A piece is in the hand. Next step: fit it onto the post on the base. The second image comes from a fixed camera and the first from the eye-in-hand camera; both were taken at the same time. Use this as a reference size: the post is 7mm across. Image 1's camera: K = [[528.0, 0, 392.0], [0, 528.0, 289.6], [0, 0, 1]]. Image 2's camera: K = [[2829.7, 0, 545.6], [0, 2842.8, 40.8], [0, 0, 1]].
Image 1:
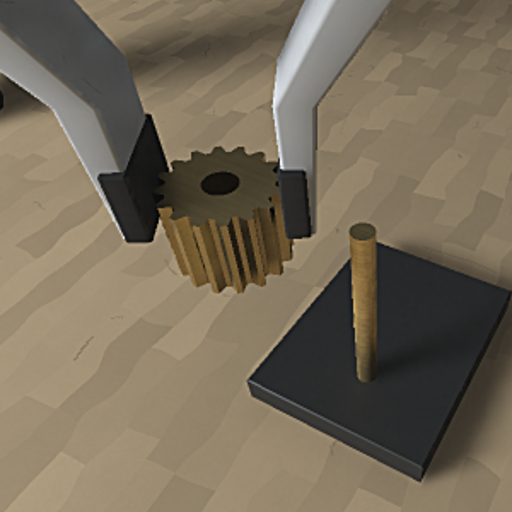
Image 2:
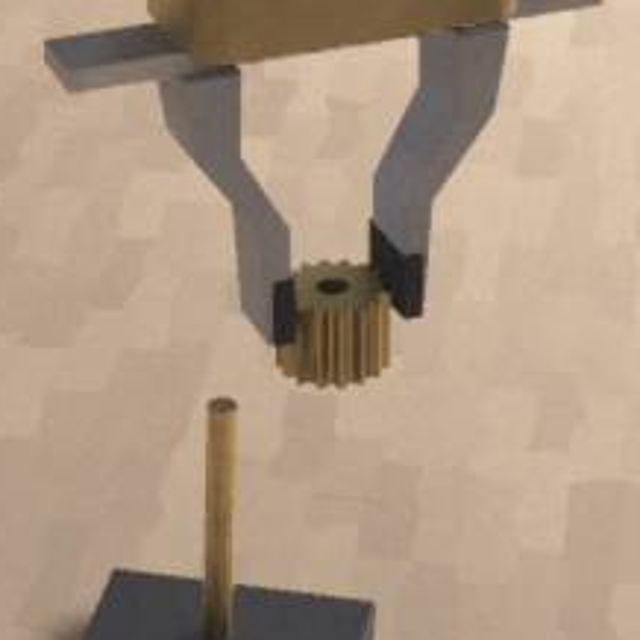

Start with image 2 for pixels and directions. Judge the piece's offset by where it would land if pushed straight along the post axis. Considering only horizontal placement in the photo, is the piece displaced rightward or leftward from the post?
It's displaced rightward.

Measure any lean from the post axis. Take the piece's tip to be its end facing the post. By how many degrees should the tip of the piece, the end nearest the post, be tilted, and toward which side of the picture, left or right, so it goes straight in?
3° to the left

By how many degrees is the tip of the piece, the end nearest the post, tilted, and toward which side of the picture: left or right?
3° to the right

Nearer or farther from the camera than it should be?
farther

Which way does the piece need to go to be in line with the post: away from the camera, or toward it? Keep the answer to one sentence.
It needs to go toward the camera.

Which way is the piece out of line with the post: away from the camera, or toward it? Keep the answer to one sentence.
It is out of line away from the camera.
